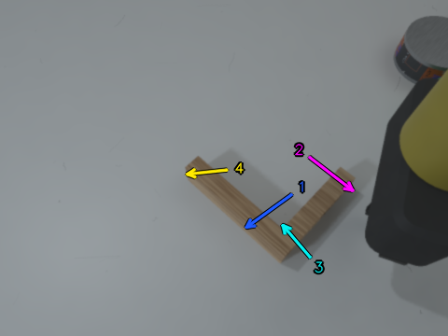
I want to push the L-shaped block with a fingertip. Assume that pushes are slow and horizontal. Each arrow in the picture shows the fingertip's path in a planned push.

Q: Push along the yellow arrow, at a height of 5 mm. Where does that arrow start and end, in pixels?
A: From (226, 169) to (187, 174)

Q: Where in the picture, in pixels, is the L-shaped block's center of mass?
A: (270, 208)

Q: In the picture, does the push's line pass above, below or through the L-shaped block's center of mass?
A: Above it

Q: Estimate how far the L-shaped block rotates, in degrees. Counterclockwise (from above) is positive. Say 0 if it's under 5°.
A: 9
